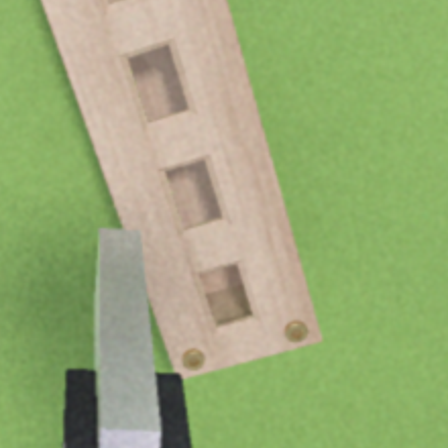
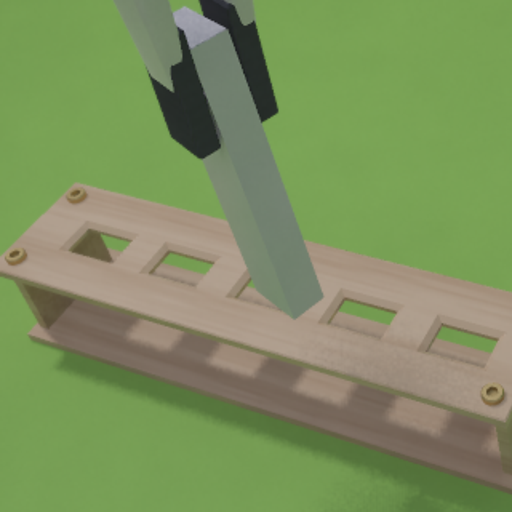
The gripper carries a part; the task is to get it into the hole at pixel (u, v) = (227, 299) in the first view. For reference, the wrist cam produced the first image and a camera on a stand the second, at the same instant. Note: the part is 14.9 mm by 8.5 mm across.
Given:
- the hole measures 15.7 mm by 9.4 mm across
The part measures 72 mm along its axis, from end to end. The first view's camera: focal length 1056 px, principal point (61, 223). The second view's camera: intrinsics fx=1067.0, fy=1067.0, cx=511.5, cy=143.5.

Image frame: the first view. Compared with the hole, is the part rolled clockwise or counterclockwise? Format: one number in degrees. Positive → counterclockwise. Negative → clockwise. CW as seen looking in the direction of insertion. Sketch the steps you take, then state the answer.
Across its tip, its midline runs from (97, 260) to (138, 262)
Matched to the hole, that would run from (98, 267) to (137, 255)
So it's rolled about 22° clockwise
=> -22
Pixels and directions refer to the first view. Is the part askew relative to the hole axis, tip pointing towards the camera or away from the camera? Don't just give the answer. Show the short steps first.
If it were straight, the part would be seen about 29° from end-on
It's seen about 25° from end-on
Its back end leans 29 - 25 = 4° towards the camera, so its tip points away from the camera
=> Away
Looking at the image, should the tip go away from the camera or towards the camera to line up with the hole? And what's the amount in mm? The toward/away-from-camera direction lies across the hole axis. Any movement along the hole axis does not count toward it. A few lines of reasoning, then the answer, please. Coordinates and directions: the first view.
The first view: tip at (117, 261), hole at (227, 299)
The second view: tip at (290, 294), hole at (461, 341)
Let g be the gap along the axis, d the offset away from the first view's camera, and s the offset to the right in the first view
s ≈ -22.6 mm
In the first view it looks -12.3 mm out along the axis: 0.52 g + 0.85 d + 0.07 s = -12.3
In the second view it looks 17.9 mm out along the axis: 0.64 g - 0.51 d + 0.58 s = 17.9
Solving: g = 25.8 mm, d = -28.4 mm
=> Away, 28.4 mm
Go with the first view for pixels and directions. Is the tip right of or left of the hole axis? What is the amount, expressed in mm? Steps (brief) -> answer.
Tip at (117, 261), hole at (227, 299)
Gap along the axis ≈ 25.7 mm
Pushed straight in, it lands at (114, 207)
Its miss has a component of 97.4 px left
Scale that way ≈ 4.31 px/mm
Offset = 97.4 / 4.31 = 22.6 mm
=> Left, 22.6 mm
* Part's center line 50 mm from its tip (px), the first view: (123, 392)
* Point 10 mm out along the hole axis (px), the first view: (232, 321)
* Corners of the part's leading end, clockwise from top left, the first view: (99, 227), (140, 229), (135, 294), (95, 292)
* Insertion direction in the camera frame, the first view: [0.02, -0.45, 0.89]
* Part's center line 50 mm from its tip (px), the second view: (222, 121)
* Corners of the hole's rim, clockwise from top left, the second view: (441, 319), (498, 335), (483, 364), (424, 348)
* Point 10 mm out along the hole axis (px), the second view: (456, 314)
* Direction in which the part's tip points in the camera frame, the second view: [0.14, 0.78, 0.62]
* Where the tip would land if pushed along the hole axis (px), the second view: (313, 365)
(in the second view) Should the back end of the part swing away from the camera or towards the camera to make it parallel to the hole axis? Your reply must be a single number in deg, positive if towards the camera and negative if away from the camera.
3
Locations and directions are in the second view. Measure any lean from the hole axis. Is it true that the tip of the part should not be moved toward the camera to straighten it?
Yes
